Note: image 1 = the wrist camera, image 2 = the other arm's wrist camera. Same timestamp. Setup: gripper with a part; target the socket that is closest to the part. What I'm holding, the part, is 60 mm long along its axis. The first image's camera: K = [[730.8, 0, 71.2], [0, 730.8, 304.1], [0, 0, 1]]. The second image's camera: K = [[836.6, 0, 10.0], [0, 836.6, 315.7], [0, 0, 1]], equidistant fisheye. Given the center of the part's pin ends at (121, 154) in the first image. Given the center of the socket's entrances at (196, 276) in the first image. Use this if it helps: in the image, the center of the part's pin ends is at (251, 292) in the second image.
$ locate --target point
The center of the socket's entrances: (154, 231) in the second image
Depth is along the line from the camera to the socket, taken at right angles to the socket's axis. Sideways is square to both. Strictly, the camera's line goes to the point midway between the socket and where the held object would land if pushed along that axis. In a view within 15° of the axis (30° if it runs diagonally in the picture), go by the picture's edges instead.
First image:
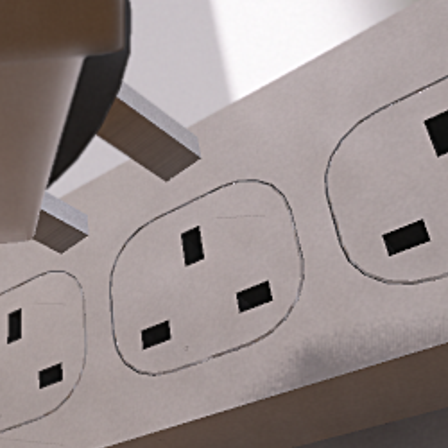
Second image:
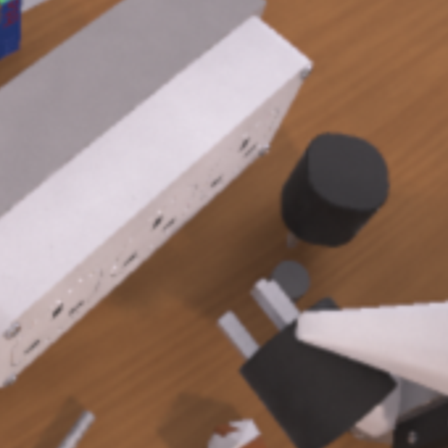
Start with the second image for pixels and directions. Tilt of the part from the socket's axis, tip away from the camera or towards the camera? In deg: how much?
Away, 4.2°
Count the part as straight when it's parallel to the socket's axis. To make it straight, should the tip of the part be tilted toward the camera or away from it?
The tip should be tilted 4.2° toward the camera.
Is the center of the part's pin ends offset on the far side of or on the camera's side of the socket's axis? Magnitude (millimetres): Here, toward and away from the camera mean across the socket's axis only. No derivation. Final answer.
Far side, 6.1 mm
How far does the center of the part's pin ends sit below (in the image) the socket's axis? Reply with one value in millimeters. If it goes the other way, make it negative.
-8.4
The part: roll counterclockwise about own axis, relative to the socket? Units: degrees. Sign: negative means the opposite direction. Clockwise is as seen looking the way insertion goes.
1.2
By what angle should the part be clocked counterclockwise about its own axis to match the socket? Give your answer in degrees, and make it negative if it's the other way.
-1.2
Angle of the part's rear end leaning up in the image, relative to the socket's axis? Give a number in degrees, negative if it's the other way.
-7.3
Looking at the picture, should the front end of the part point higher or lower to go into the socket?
lower
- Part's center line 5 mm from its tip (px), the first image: (99, 139)
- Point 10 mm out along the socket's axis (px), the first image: (170, 254)
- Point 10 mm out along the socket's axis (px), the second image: (173, 249)
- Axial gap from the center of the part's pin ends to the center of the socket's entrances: 40.9 mm
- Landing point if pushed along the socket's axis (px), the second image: (171, 216)
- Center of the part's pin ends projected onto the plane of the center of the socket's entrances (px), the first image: (243, 264)
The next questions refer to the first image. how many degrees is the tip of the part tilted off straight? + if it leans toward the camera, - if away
+5.0°
